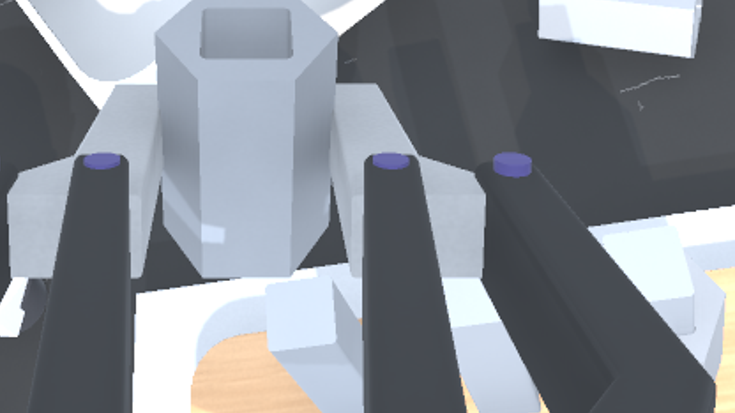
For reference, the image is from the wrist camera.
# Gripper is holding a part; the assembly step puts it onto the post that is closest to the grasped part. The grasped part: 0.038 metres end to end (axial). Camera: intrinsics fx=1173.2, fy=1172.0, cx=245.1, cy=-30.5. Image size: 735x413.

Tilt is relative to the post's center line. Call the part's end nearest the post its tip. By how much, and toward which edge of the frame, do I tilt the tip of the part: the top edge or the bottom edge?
22.2° toward the top edge
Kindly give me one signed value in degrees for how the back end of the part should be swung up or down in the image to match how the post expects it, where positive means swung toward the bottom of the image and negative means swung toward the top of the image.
+22.2°
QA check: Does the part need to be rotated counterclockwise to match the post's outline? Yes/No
No
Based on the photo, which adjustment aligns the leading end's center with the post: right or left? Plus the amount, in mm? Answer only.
0.0 mm
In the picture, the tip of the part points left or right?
left
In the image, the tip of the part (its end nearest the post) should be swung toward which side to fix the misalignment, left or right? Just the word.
right
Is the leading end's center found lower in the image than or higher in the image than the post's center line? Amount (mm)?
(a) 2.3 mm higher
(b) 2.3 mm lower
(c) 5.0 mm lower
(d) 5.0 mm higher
a
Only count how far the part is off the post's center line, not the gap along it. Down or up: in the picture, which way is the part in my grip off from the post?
up
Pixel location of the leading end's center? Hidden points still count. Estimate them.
(246, 226)
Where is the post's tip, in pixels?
(300, 313)
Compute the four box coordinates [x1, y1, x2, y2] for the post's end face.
[265, 274, 336, 352]
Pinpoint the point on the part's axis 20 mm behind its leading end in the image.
(246, 128)
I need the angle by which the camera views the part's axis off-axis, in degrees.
46.7
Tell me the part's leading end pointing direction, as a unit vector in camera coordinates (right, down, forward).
[0.00, 0.86, 0.51]
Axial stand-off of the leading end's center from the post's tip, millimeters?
33.5 mm
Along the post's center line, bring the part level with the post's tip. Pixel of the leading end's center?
(299, 300)
